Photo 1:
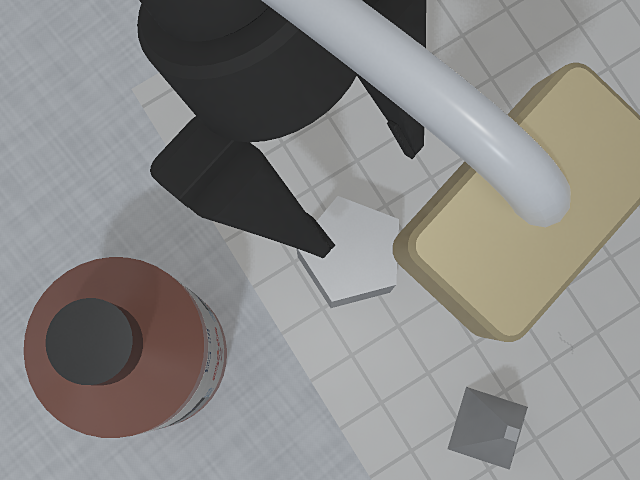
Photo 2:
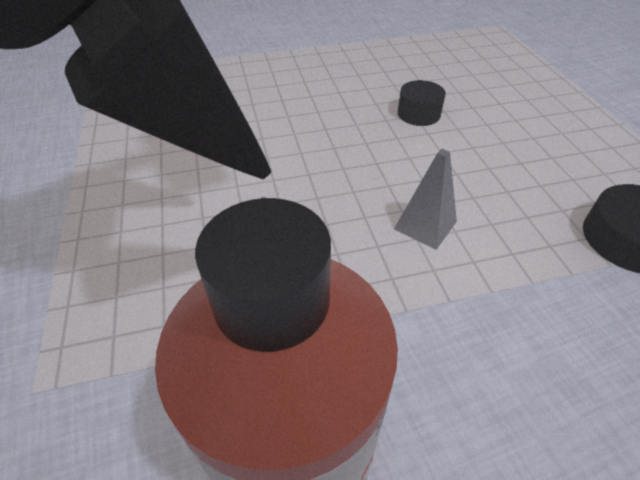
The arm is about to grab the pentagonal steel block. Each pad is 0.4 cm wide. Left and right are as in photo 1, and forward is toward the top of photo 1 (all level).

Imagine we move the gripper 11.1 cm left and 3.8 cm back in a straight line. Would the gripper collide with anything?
Yes.
